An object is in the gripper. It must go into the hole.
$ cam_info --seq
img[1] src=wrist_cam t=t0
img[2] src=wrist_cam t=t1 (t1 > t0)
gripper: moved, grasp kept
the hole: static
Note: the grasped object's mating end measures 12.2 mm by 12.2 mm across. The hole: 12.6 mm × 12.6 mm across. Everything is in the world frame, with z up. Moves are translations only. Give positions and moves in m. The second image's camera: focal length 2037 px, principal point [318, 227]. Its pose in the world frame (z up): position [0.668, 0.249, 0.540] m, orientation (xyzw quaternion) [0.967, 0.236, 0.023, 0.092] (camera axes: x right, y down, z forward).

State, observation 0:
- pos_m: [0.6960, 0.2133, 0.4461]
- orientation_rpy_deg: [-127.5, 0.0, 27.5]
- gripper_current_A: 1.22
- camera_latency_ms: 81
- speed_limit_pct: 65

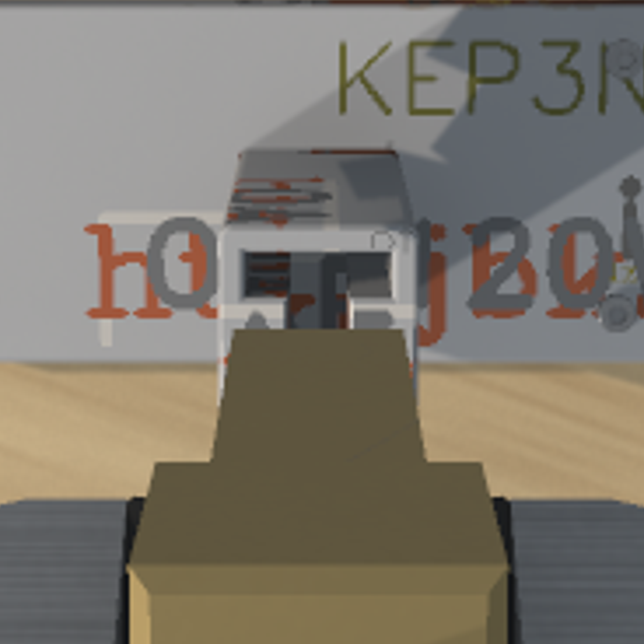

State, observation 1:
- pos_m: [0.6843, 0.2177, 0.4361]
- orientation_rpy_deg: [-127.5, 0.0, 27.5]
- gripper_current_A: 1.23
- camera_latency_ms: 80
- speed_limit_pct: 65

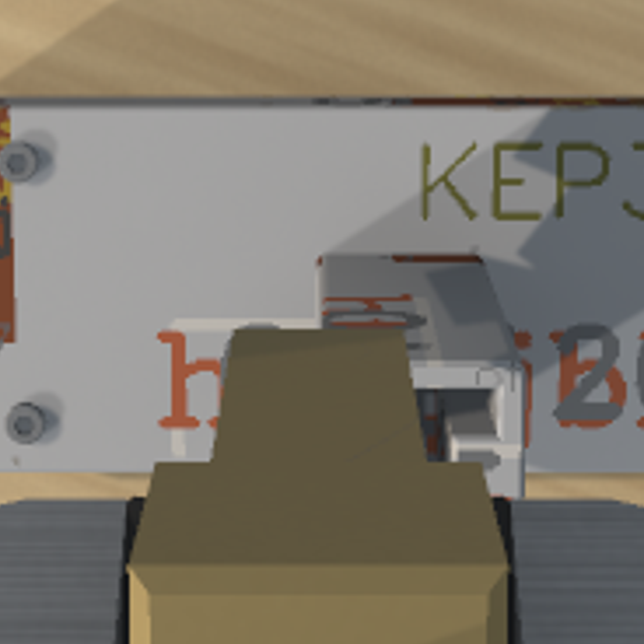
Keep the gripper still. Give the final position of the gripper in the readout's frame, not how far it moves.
[0.6843, 0.2177, 0.4361]
